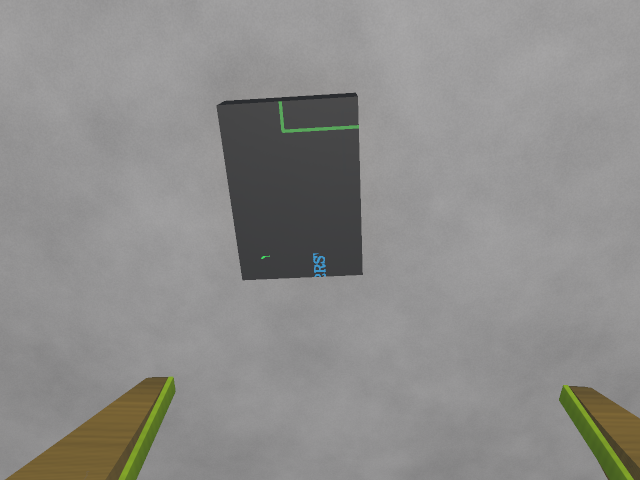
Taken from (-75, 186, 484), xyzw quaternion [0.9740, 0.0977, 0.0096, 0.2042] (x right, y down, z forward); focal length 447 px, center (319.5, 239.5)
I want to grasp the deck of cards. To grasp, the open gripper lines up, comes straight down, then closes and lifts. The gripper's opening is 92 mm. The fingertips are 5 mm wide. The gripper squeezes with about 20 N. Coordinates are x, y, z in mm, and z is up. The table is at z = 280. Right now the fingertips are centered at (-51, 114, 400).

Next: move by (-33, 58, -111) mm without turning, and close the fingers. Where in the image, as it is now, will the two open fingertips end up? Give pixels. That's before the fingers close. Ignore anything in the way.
(188, 75) and (412, 78)

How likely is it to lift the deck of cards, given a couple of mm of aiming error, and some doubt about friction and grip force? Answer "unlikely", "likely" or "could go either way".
unlikely

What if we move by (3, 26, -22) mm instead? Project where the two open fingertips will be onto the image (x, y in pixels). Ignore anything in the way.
(220, 250) and (573, 257)

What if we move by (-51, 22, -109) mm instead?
(140, 151) and (350, 154)
